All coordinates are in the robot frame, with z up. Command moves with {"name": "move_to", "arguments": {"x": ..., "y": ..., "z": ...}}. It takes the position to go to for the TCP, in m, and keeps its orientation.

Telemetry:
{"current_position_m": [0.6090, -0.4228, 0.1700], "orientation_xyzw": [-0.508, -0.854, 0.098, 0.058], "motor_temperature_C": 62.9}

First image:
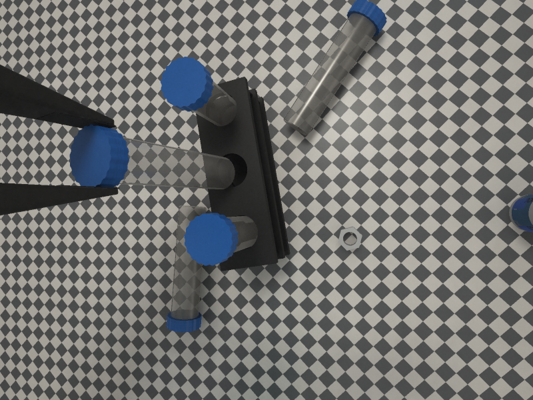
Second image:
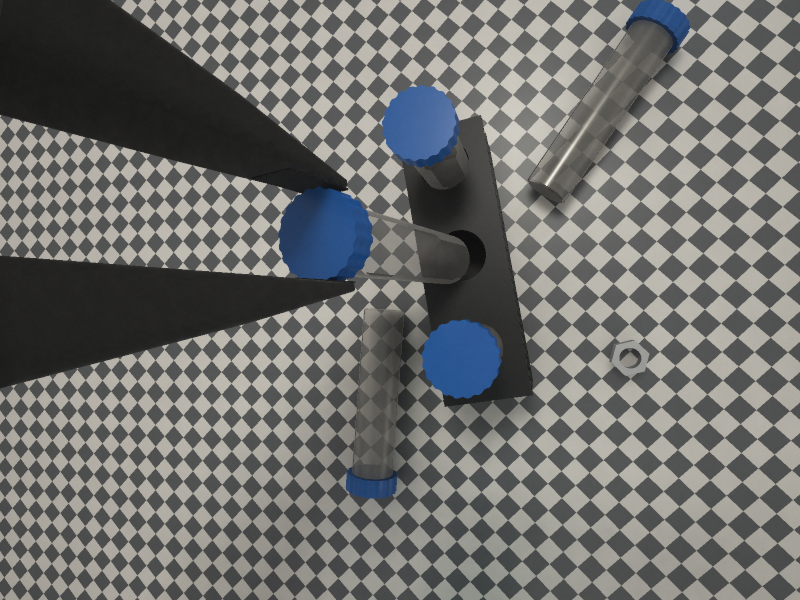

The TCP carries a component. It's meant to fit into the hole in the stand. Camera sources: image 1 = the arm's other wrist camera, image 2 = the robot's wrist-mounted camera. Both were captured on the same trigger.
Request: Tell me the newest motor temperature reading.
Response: 62.9 C
